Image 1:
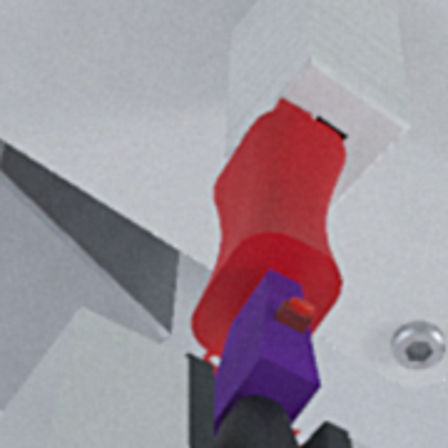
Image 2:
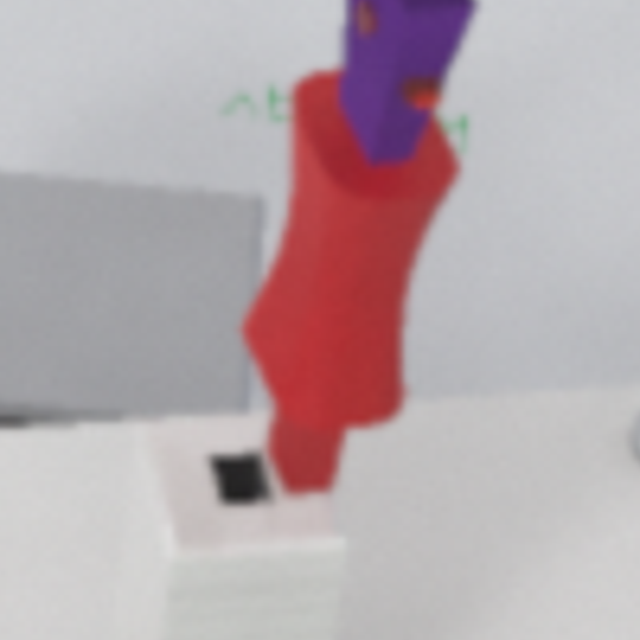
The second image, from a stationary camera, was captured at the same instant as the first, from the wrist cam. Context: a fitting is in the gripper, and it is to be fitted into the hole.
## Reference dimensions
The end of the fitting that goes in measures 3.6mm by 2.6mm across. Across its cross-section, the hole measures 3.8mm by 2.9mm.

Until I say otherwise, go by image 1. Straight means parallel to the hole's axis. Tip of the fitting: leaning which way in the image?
Right
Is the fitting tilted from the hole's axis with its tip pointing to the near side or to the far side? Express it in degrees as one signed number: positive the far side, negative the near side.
2.4
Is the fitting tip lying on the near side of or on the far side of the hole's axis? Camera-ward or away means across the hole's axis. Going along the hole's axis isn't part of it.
near side
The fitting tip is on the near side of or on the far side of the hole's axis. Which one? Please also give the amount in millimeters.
near side, 1.9 mm
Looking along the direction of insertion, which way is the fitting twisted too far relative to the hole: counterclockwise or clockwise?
counterclockwise
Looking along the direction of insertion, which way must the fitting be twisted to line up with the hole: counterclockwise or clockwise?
clockwise
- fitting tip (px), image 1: [284, 122]
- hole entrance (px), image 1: [317, 143]
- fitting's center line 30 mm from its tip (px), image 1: [259, 363]
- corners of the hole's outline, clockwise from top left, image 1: [318, 114], [349, 135], [316, 171], [285, 151]
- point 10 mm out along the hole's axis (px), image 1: [319, 217]
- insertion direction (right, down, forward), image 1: [0.03, -0.62, 0.78]
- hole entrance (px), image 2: [240, 478]
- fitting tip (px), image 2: [298, 471]
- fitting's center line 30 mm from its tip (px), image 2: [395, 40]
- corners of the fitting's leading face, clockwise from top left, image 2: [264, 450], [310, 444], [333, 492], [286, 498]
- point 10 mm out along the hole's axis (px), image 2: [258, 341]
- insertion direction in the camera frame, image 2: [-0.01, 0.70, 0.71]
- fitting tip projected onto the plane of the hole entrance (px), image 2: [298, 474]
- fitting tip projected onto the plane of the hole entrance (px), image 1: [284, 121]
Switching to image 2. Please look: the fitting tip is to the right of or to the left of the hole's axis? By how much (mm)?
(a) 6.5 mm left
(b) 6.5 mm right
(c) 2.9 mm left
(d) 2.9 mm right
d
